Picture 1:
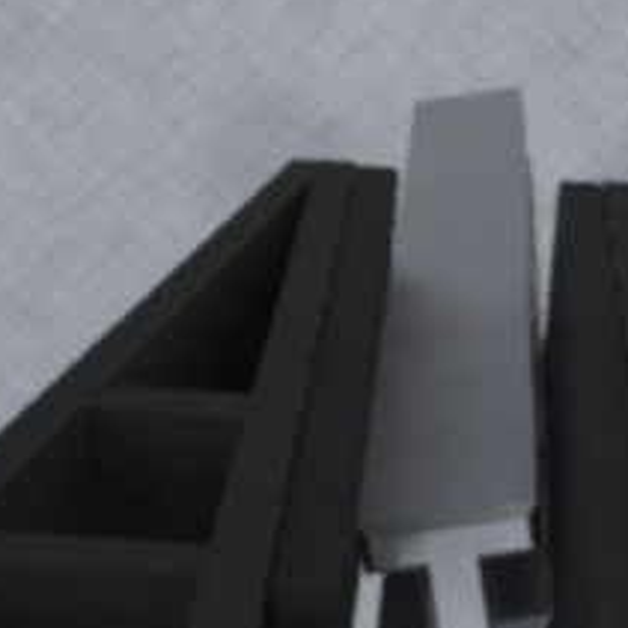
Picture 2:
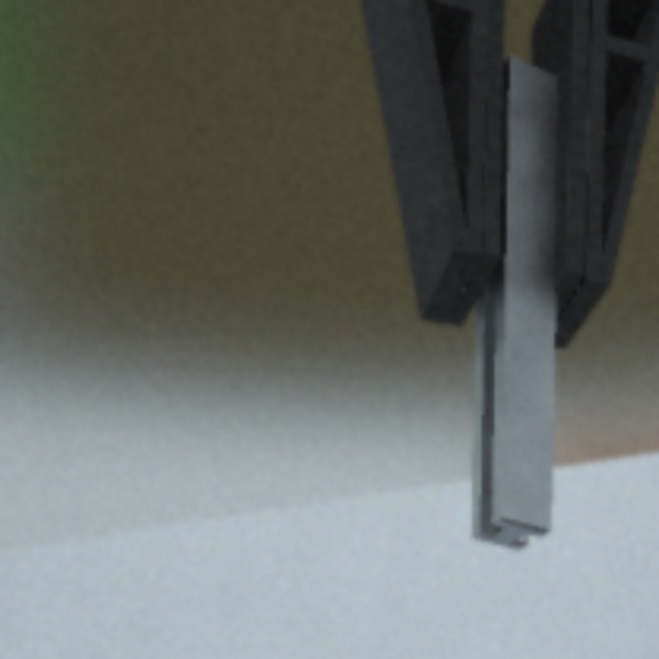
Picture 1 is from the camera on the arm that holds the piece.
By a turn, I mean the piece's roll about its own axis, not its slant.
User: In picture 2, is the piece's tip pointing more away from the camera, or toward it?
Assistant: Toward
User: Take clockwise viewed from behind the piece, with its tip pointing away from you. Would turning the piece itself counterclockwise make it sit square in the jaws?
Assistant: No
